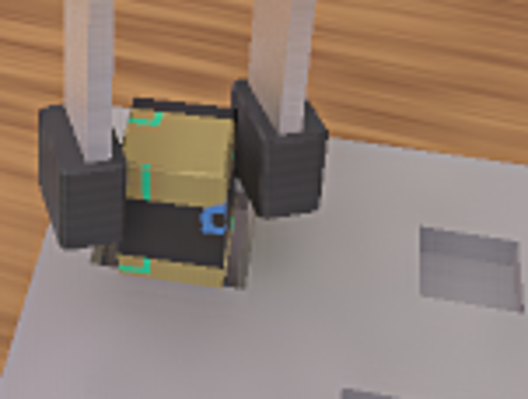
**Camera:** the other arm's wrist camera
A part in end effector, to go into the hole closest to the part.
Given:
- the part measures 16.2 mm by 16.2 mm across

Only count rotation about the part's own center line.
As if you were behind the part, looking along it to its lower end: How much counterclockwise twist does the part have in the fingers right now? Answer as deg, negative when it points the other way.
-26

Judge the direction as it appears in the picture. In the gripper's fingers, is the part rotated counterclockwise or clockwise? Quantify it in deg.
26 degrees clockwise

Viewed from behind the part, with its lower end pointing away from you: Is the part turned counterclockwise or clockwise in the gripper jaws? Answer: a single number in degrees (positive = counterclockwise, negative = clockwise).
-26

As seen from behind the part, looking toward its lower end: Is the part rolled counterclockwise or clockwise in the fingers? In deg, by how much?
26 degrees clockwise
